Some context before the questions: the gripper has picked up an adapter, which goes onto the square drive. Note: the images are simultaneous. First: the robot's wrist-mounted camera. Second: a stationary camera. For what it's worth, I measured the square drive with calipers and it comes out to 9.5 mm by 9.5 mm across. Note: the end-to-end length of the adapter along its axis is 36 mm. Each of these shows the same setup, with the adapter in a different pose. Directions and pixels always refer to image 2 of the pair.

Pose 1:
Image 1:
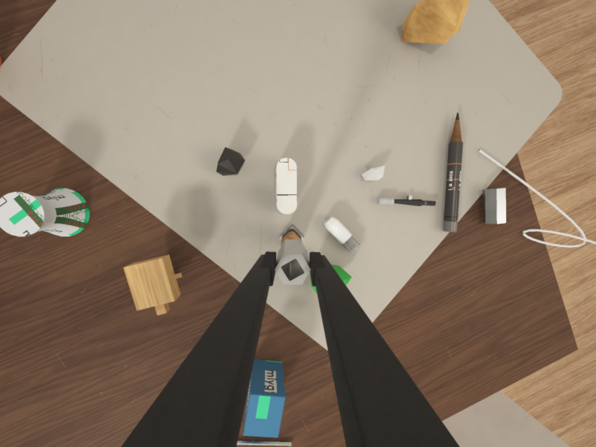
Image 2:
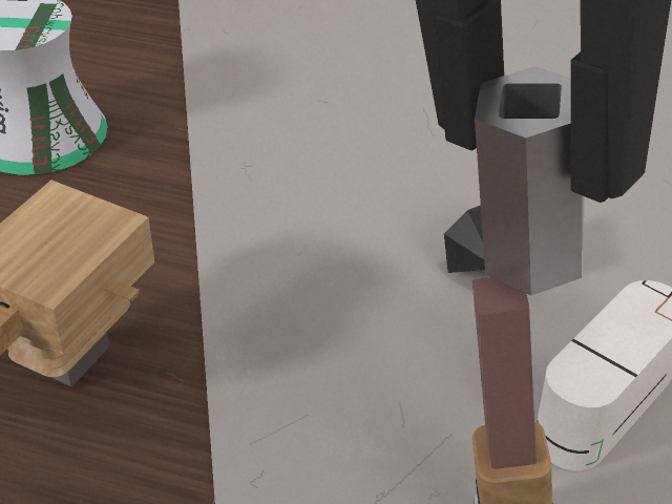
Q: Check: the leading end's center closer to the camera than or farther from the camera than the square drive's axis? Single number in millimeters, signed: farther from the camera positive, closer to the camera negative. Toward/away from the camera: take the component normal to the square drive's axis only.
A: 6.1

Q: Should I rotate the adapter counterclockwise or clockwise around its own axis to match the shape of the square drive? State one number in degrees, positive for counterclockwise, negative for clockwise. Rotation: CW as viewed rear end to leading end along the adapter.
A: 13

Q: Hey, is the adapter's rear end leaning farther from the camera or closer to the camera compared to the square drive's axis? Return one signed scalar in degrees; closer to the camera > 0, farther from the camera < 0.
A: 0

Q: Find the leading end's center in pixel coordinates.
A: (535, 258)

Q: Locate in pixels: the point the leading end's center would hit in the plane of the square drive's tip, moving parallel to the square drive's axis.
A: (535, 269)

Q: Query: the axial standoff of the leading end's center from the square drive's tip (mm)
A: 2.8 mm

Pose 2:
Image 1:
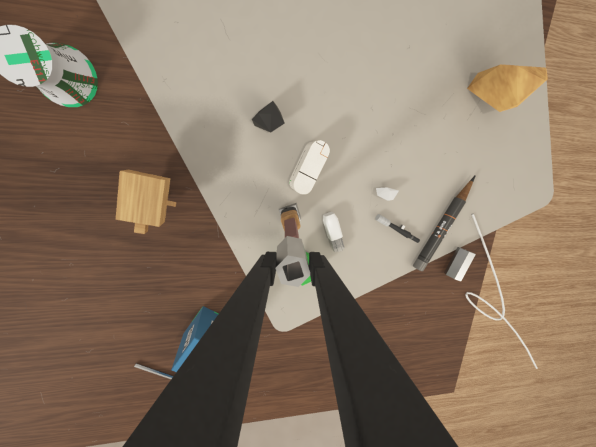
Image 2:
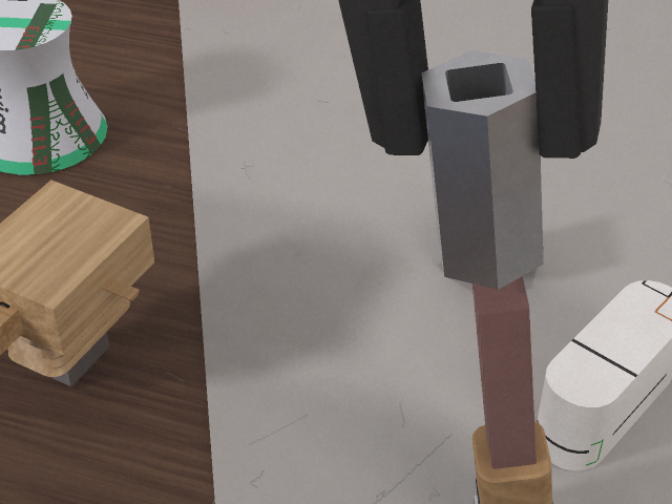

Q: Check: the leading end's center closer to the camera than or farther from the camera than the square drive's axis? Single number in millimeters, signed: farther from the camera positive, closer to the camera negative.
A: -0.2

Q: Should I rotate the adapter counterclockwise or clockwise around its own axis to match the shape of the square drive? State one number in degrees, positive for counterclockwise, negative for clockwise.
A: 0

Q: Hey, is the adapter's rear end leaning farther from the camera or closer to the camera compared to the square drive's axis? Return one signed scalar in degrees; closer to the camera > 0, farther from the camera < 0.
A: -3

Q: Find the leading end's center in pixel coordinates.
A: (489, 253)

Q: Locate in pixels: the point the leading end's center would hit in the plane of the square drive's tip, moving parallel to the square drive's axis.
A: (493, 295)

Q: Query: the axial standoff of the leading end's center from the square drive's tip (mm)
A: 10.5 mm

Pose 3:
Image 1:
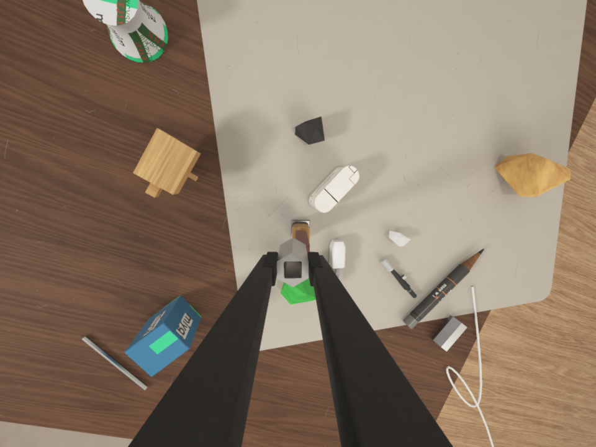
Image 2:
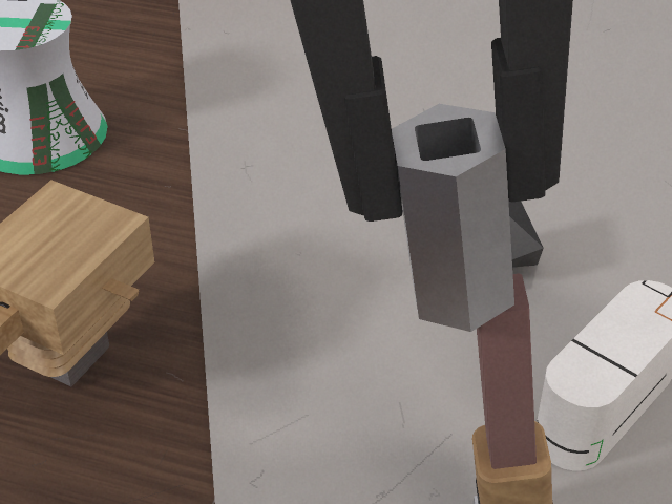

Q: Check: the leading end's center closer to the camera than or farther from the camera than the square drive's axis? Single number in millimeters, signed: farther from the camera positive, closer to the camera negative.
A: -0.9

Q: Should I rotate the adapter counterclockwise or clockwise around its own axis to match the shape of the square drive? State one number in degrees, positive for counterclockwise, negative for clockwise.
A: -2

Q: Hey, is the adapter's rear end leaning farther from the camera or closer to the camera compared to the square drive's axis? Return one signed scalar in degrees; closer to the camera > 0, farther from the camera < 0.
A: 0

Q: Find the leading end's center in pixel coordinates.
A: (462, 293)

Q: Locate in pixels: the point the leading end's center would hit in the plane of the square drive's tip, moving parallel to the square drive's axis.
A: (463, 300)

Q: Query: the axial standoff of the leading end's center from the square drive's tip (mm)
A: 1.7 mm

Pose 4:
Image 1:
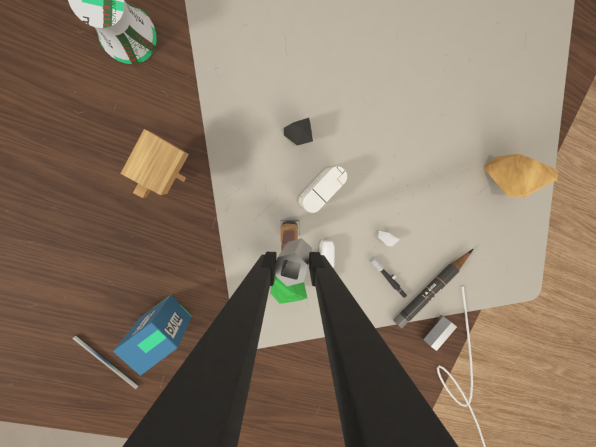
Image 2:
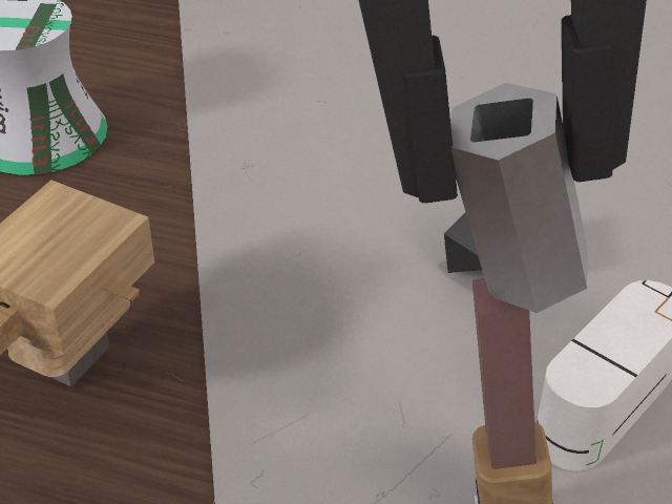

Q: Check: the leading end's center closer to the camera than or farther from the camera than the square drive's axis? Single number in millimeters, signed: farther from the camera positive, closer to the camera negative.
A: 0.9

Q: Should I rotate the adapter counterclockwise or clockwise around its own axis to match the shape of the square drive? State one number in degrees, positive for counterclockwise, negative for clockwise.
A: 12

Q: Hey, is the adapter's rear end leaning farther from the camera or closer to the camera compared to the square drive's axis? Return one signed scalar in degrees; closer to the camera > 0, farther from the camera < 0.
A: 1

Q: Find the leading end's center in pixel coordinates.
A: (539, 273)

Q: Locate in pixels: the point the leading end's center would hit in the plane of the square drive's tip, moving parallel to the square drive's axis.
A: (539, 288)

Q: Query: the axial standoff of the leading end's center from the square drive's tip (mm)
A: 3.9 mm

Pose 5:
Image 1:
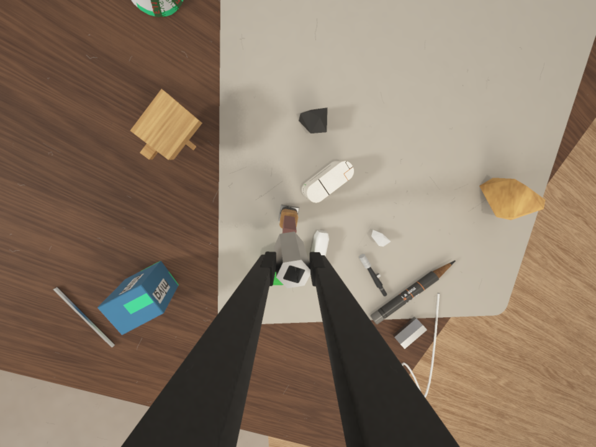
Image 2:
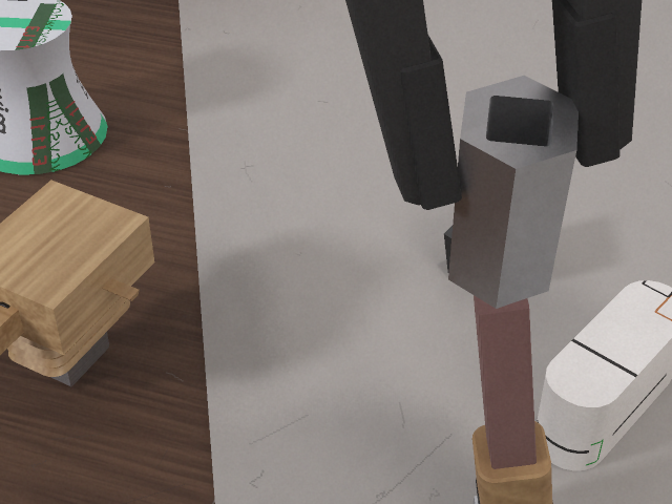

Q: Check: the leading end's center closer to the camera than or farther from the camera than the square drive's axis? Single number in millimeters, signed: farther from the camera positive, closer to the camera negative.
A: -3.0

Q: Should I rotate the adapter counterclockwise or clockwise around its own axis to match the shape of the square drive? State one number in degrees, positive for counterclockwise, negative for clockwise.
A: 12

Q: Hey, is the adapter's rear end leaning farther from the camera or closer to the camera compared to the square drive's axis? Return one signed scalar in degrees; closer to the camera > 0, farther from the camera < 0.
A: 9

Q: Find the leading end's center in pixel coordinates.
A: (500, 263)

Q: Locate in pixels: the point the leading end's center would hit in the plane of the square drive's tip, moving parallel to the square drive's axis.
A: (503, 305)

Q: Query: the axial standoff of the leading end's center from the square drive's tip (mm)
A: 10.6 mm

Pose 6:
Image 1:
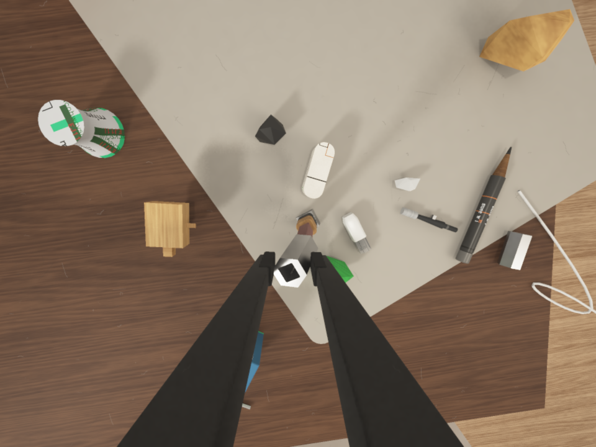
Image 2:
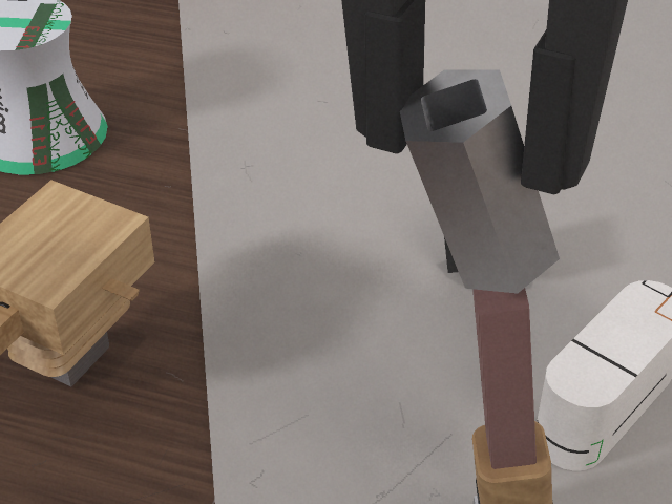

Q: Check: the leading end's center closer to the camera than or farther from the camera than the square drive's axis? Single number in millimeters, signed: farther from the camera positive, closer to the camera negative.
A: 1.4

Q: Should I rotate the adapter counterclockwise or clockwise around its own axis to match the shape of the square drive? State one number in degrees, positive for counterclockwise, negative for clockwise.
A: -2

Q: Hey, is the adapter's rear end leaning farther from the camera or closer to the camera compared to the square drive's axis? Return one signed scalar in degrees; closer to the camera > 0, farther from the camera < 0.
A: 2

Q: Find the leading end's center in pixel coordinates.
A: (507, 255)

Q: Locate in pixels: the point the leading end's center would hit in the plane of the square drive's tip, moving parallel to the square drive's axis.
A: (509, 287)

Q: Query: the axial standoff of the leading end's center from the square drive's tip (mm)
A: 8.2 mm
